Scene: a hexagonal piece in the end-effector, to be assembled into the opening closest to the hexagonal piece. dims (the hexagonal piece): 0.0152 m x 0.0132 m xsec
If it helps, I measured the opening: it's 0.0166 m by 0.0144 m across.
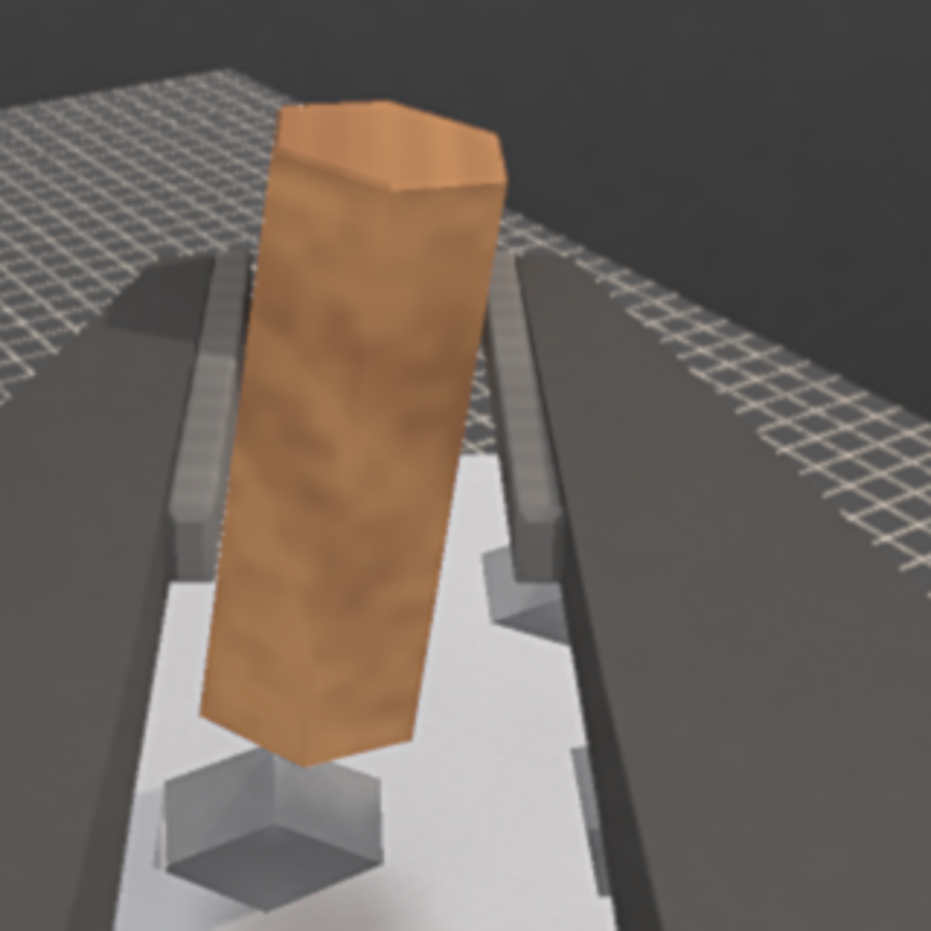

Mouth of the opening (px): [270, 821]
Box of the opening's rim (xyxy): [154, 745, 383, 907]
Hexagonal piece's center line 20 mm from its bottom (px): [349, 408]
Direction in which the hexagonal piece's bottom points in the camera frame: [-0.14, 0.95, 0.29]
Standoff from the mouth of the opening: 0.009 m
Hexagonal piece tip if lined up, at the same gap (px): [268, 696]
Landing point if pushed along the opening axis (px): [308, 819]
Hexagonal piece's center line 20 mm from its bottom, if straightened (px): [304, 407]
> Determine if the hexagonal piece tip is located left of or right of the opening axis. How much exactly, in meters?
0.002 m right
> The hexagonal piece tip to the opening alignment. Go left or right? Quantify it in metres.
0.002 m left
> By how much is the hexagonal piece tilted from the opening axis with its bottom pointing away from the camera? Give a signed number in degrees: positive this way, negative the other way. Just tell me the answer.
0
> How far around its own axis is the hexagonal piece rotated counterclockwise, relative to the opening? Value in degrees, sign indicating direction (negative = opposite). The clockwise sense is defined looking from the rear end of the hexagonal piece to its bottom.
-1
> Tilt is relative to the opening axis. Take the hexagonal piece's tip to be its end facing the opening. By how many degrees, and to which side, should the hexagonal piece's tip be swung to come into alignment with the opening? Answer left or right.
8 degrees, right
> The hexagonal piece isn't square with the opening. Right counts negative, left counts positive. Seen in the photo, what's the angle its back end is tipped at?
-8°
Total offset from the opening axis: 0.002 m
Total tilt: 8 degrees
